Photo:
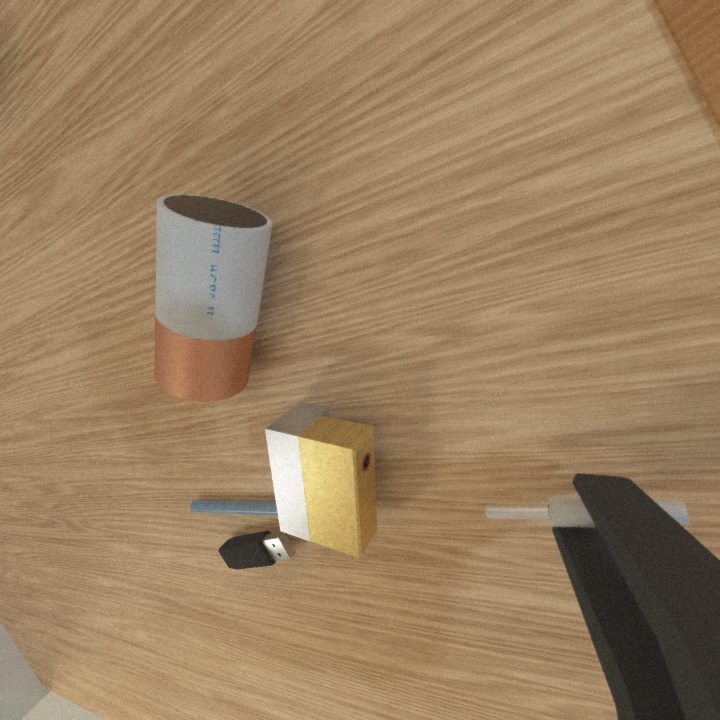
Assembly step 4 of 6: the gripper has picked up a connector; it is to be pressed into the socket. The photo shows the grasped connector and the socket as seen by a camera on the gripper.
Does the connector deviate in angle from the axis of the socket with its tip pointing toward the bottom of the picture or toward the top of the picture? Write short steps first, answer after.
Tip at (486, 511)
30 mm back along its center line: (602, 512)
If it were straight, that would be at (603, 542)
The difference has a component of 29.4 px toward the top of the picture
At about 4.03 px/mm, that's 29.4 / 4.03 = 7.3 mm
Its tail end leans asin(7.3 / 30) = 14° that way, so its tip points toward the bottom of the picture
So: Down
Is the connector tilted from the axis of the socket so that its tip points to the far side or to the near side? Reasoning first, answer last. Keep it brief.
If it were straight, the connector would be seen about 85° from end-on
It's seen about 72° from end-on
Its tail end leans 85 - 72 = 13° to the near side, so its tip points to the far side
So: Far side
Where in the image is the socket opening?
(366, 461)
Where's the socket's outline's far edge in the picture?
(368, 462)
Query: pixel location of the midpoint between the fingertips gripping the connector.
(586, 501)
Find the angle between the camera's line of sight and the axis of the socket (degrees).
69°
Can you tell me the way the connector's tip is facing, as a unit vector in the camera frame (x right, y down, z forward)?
[-0.83, 0.18, 0.52]
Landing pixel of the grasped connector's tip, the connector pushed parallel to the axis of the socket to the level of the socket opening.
(362, 478)
